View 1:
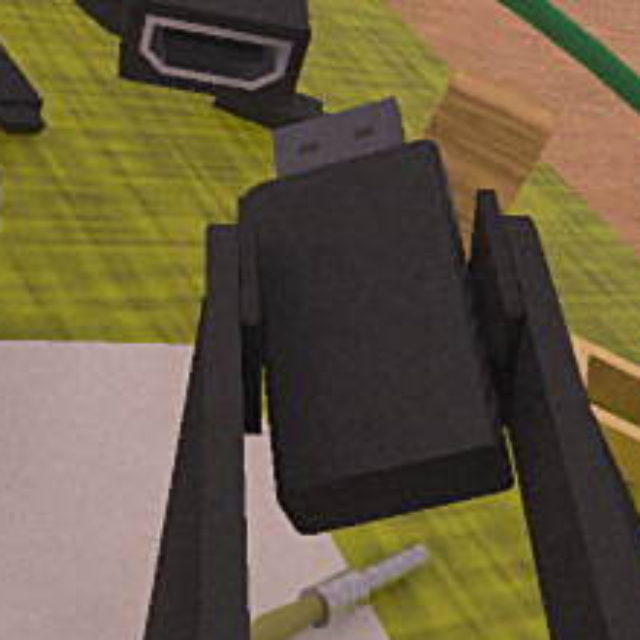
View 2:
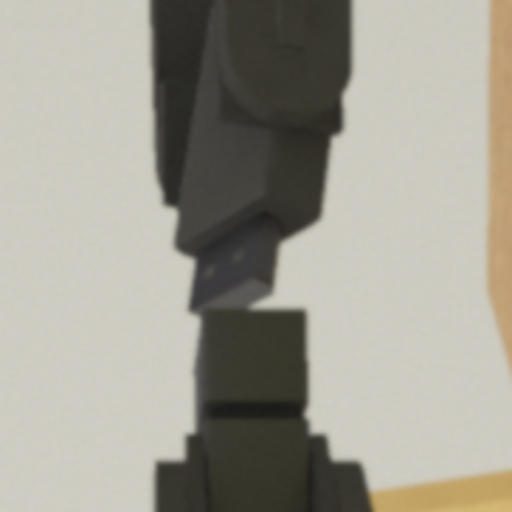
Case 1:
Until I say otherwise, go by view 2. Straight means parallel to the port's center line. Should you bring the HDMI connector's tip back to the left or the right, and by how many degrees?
The right, 8°
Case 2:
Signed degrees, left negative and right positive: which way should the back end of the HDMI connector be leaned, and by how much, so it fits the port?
-8°
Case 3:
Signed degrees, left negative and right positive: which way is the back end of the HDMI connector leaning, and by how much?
+8°
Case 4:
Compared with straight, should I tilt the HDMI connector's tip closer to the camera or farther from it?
Farther from the camera.
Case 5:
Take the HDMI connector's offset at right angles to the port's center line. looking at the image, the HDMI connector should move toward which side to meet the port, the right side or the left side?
the right side
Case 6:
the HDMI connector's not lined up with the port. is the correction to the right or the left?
to the right
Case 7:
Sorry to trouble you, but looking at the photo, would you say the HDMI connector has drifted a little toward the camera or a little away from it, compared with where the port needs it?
away
